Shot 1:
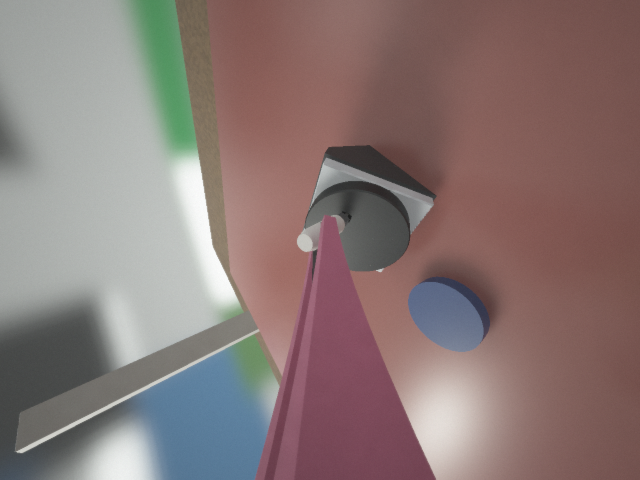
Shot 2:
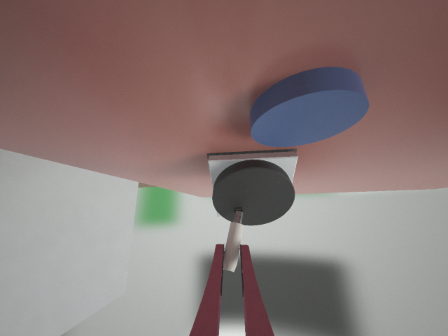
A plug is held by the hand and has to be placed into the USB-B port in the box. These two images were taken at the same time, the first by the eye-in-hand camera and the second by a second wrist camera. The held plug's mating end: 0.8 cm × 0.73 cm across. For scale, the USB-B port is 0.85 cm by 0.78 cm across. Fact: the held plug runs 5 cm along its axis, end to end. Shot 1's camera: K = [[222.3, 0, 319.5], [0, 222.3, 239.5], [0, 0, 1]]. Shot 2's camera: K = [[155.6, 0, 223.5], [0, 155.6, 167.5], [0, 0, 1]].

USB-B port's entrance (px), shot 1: (345, 217)
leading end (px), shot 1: (343, 219)
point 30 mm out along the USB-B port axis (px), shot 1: (337, 245)
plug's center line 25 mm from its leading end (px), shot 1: (327, 229)
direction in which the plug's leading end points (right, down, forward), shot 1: [0.49, -0.32, 0.81]
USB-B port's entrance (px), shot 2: (238, 209)
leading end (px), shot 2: (239, 212)
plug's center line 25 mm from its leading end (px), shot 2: (234, 238)
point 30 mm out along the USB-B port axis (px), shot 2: (239, 237)
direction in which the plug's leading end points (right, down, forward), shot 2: [0.23, -0.81, 0.54]
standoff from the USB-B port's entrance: 2.1 mm
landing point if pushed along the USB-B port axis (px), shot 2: (239, 210)
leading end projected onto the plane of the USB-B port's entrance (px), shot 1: (344, 217)

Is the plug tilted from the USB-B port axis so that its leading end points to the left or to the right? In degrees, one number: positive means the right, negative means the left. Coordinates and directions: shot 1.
18.4

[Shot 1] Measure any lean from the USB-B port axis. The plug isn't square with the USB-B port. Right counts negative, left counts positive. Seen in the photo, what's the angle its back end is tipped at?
18.4°

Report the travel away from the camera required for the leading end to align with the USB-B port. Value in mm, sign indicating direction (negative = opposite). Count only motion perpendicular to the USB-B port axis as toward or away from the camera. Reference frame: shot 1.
-0.6

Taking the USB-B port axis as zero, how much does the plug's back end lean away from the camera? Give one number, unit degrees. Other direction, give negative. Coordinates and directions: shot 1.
-15.9
